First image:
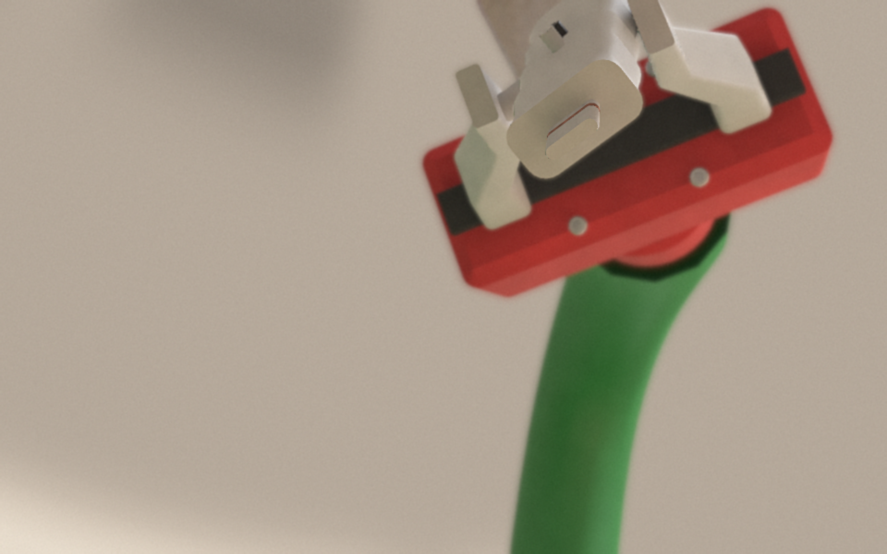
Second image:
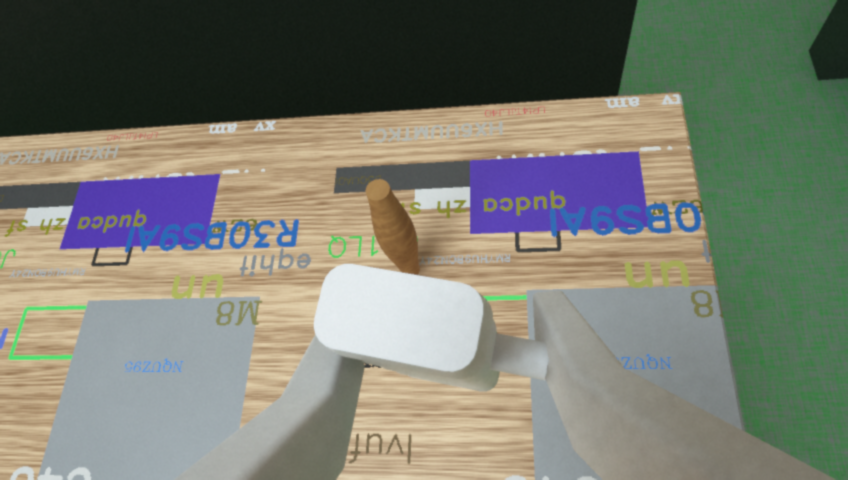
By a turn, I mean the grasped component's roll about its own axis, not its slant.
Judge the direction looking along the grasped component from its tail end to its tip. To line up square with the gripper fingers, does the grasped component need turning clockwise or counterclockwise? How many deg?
Counterclockwise, 16°
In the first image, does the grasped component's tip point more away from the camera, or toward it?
Toward
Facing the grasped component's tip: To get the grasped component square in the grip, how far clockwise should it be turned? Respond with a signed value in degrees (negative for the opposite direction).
16
